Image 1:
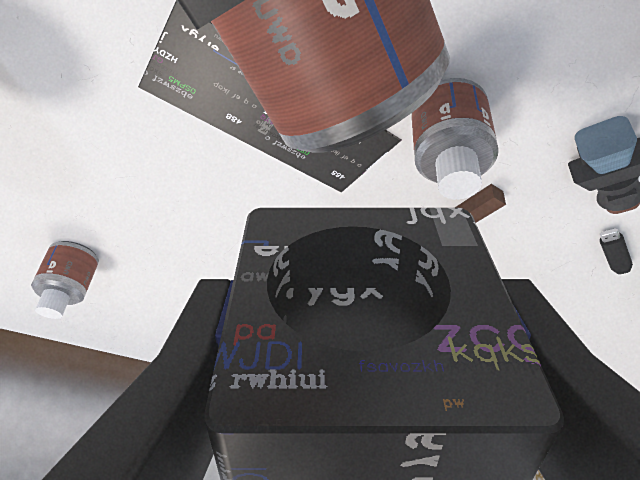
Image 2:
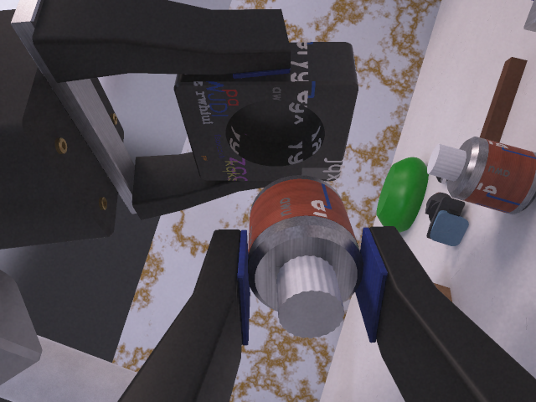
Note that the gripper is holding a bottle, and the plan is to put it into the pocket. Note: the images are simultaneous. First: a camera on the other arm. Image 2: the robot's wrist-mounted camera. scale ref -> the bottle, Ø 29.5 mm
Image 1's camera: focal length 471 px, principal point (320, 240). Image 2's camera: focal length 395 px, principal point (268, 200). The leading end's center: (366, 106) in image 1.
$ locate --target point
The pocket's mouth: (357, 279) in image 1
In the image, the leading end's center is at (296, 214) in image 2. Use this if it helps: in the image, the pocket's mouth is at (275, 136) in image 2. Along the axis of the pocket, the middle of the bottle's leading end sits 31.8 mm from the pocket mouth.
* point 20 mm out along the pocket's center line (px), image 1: (363, 191)
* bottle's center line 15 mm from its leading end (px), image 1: (324, 20)
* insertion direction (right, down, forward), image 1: [0.00, 0.80, 0.60]
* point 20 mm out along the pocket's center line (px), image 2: (274, 182)
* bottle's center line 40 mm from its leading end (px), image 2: (310, 307)
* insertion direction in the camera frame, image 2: [0.02, -0.85, 0.53]
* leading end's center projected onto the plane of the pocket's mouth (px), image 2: (295, 137)
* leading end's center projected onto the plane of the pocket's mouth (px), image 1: (357, 255)
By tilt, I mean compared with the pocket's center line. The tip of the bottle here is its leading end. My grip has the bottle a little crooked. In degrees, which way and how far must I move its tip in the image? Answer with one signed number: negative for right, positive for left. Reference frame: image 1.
28.1°
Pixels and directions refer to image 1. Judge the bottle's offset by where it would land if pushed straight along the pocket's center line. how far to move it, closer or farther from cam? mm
closer, 7.3 mm
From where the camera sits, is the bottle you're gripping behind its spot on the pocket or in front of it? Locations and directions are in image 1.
Behind
